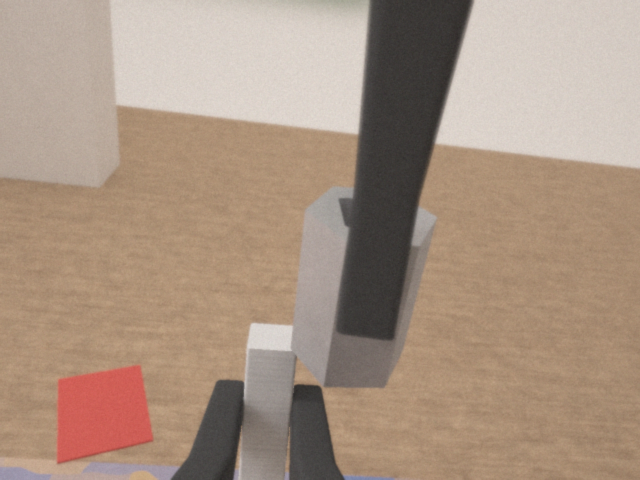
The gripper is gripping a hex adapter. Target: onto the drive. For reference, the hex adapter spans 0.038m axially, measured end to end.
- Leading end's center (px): (347, 350)
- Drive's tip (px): (273, 336)
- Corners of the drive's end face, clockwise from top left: (250, 322), (297, 326), (297, 351), (246, 348)
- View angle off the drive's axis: 59°
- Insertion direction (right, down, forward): [-0.10, 0.94, 0.33]
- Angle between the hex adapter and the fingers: 11°
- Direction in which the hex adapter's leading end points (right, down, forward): [-0.11, 0.85, 0.51]
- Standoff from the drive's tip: 2.5 mm

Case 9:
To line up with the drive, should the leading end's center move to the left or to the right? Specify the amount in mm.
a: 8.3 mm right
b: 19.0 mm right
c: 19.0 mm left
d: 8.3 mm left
c

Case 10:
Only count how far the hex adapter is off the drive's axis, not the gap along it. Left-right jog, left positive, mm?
19.0 mm

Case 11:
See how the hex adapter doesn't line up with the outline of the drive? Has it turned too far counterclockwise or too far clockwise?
counterclockwise

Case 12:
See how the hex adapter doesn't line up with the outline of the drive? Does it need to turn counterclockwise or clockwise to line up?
clockwise

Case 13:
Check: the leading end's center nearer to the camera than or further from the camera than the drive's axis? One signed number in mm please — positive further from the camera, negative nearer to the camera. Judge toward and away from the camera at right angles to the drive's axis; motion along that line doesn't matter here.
-7.0

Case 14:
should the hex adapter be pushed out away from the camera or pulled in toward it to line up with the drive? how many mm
pushed out away from the camera, 7.0 mm

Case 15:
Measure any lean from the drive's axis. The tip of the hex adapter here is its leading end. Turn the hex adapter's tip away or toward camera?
toward
